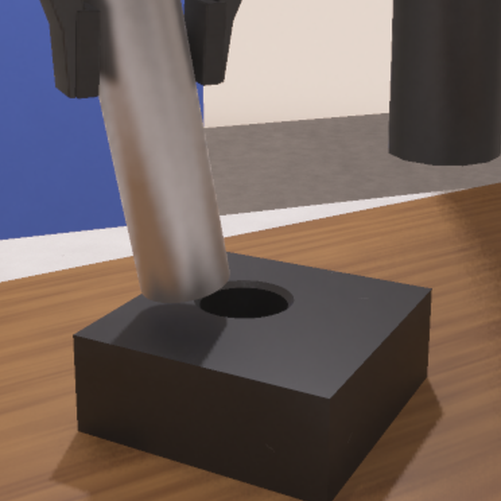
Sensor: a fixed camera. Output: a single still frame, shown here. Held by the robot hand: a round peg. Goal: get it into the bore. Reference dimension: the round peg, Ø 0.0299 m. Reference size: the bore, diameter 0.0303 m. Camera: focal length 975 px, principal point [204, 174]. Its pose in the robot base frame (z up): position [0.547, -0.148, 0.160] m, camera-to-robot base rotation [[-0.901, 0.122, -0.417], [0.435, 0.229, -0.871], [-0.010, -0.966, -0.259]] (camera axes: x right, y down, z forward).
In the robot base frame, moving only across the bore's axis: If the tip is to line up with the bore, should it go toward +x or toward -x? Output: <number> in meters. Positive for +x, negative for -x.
-0.0217
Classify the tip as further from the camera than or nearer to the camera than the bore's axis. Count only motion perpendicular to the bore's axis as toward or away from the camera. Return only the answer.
Nearer
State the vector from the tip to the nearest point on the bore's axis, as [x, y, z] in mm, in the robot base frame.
[-21.7, 0.1, 0.0]
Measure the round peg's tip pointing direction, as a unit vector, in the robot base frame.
[-0.18, -0.02, -0.98]
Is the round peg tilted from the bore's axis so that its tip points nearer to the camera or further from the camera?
Further
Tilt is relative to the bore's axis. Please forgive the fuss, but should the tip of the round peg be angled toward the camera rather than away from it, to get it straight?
Yes
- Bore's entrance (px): [243, 298]
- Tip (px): [185, 280]
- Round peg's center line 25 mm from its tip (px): [171, 211]
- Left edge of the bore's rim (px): [199, 298]
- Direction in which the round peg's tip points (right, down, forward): [0.17, 0.92, 0.35]
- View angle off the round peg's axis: 63.9°
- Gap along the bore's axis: 0.0103 m
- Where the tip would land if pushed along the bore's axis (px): [185, 309]
